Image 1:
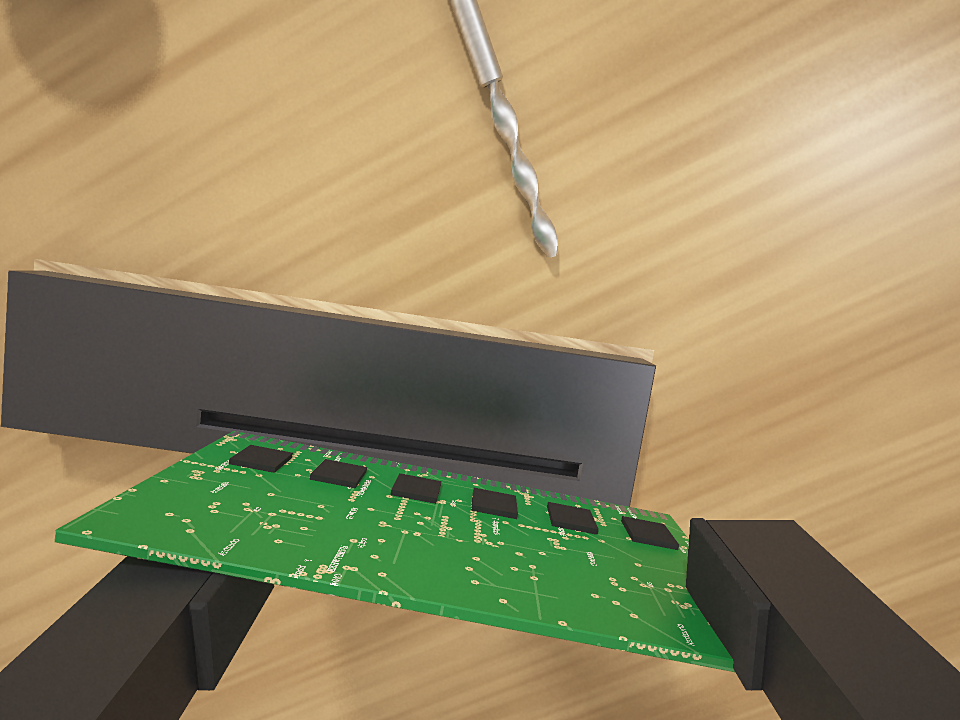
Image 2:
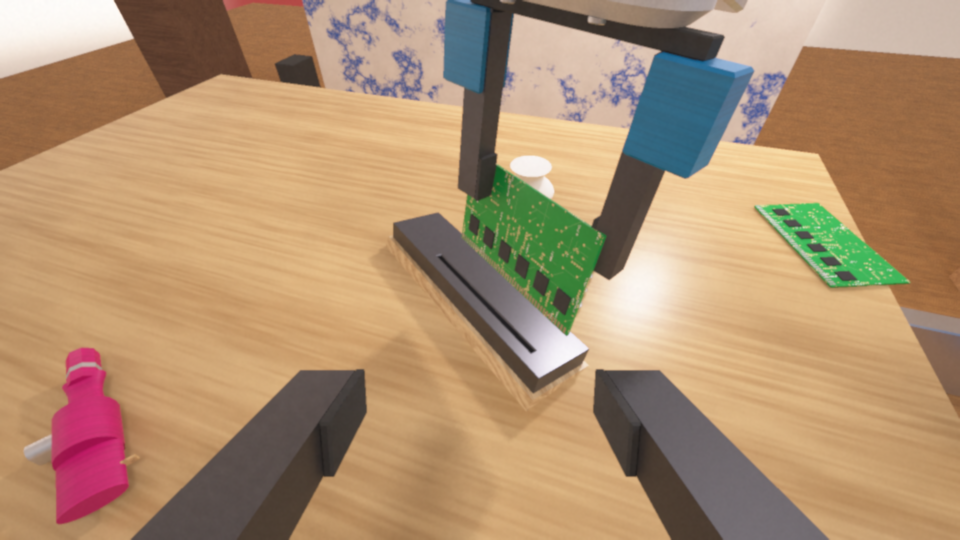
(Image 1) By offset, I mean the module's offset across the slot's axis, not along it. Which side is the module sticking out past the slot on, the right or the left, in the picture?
right
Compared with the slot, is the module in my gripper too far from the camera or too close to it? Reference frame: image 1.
It's too close to the camera.
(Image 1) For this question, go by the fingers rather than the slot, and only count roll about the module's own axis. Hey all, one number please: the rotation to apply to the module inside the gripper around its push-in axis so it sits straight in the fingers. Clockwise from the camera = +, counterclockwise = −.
-11°
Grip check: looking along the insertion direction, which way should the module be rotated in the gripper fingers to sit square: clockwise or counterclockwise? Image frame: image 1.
Counterclockwise
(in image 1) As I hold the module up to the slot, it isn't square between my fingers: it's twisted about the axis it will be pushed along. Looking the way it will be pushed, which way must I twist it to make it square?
Counterclockwise
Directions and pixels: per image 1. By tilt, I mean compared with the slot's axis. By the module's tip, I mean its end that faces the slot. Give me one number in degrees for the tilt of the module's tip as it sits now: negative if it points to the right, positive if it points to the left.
-2°
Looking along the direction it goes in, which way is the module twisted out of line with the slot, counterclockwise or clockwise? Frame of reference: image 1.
It's twisted 2° clockwise out of line.
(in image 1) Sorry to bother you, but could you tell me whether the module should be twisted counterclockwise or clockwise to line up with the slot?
Counterclockwise
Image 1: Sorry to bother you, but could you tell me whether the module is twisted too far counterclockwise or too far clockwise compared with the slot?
Clockwise
